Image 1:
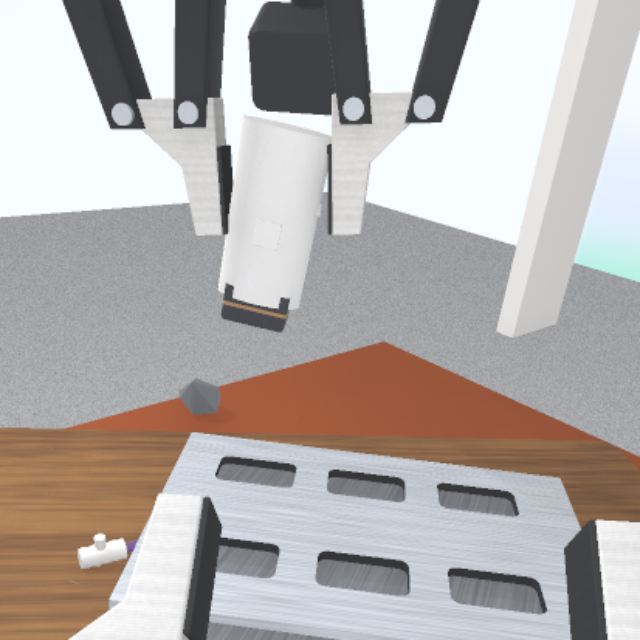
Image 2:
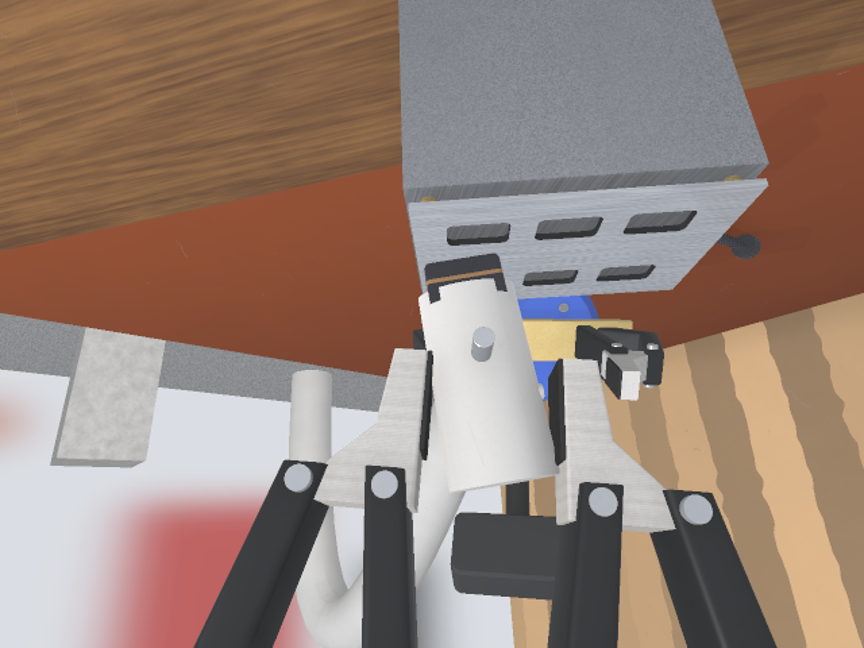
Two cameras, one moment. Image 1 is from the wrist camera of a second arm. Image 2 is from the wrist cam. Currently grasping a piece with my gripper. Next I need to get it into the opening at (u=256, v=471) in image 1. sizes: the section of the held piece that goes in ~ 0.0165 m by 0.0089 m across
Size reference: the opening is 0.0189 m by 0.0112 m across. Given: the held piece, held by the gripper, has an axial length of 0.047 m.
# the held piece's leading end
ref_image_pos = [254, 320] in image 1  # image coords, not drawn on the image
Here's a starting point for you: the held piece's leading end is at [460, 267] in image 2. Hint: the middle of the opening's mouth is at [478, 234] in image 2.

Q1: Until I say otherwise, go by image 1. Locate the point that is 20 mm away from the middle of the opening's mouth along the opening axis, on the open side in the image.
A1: [261, 397]
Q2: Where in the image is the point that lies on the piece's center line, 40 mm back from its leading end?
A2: [283, 158]
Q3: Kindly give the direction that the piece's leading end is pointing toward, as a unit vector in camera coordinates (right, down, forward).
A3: [-0.21, 0.83, 0.51]
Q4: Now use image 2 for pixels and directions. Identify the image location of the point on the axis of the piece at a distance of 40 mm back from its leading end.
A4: [497, 447]
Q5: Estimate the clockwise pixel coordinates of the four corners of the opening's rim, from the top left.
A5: [446, 226], [511, 222], [508, 242], [447, 246]
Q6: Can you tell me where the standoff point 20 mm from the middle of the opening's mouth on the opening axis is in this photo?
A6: [483, 295]
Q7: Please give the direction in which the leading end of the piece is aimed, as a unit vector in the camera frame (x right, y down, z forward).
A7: [-0.16, -0.92, 0.37]
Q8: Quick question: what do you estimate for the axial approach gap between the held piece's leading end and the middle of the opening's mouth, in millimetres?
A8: 26.7 mm
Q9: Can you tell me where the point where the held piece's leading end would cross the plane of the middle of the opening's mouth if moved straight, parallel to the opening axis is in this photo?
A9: [454, 169]
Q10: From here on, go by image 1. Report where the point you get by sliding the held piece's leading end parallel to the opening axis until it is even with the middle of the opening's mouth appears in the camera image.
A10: [249, 411]
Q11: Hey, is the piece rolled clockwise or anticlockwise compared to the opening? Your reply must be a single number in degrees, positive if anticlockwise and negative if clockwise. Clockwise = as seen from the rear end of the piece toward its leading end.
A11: -1.0
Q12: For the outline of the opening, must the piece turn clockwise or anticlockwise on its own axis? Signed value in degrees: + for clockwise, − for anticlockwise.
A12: -1.0
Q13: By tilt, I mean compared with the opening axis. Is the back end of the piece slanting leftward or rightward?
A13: It slants rightward.
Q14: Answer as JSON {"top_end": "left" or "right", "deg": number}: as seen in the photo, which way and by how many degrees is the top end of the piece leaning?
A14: {"top_end": "right", "deg": 6.7}
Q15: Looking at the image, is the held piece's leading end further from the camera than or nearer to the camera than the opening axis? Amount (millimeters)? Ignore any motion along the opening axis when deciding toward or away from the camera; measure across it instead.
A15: Further, 31.4 mm
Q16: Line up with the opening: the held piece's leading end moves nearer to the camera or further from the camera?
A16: Nearer
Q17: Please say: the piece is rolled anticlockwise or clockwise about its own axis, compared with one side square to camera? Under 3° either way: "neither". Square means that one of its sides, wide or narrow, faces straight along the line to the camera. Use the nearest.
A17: Clockwise
